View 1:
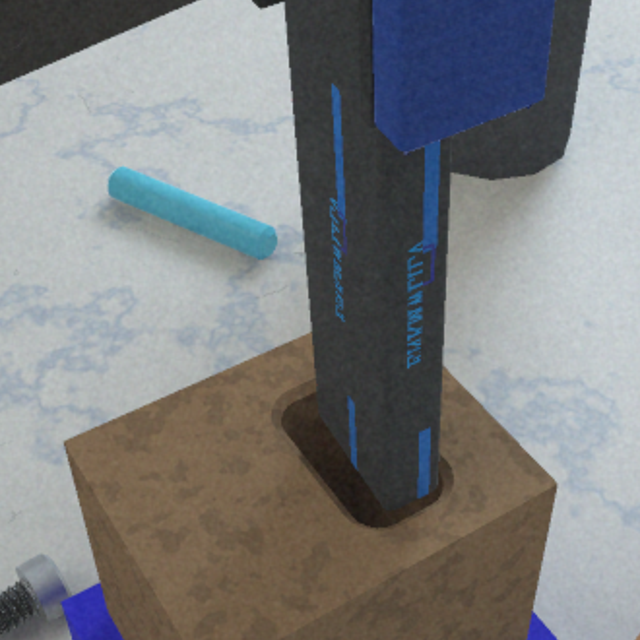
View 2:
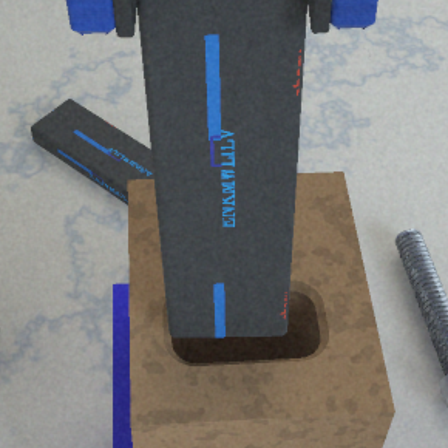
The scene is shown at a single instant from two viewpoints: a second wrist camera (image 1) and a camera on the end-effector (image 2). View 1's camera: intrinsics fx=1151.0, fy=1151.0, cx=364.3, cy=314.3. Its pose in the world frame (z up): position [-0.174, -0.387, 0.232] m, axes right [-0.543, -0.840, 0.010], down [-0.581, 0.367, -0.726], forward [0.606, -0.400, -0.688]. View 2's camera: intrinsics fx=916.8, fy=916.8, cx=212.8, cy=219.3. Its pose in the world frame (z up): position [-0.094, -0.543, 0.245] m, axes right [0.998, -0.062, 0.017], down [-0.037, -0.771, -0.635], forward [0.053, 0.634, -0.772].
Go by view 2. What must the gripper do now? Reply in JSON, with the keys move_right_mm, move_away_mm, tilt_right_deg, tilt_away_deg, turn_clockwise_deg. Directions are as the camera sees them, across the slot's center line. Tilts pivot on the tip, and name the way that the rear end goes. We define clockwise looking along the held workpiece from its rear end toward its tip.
{"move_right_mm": 3.3, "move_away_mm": 1.1, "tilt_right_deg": 3, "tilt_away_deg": -3, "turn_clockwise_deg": -4}
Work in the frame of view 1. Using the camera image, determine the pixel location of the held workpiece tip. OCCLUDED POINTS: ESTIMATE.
[376, 449]
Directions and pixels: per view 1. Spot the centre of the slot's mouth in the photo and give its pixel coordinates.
[360, 444]
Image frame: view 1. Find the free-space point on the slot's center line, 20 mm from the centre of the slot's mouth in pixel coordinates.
[361, 351]
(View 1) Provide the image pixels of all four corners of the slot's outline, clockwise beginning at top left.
[269, 406], [352, 368], [456, 485], [369, 532]
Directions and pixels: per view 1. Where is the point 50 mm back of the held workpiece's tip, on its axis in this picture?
[370, 193]
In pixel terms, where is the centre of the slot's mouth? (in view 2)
[245, 321]
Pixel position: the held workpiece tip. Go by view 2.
[227, 319]
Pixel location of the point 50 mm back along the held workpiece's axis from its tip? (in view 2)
[224, 115]
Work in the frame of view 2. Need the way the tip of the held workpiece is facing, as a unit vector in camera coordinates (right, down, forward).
[0.02, 0.68, 0.73]
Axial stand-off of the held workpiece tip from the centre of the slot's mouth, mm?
1.9 mm
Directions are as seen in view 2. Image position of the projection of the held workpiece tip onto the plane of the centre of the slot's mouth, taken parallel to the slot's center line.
[227, 325]
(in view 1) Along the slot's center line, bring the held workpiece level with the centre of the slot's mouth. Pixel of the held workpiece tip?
[376, 457]
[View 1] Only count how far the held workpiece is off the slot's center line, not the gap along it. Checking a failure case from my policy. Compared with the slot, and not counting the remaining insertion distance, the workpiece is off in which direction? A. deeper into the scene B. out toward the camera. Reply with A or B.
B
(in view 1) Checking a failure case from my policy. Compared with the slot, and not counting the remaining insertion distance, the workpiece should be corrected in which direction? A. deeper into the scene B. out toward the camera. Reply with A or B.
A
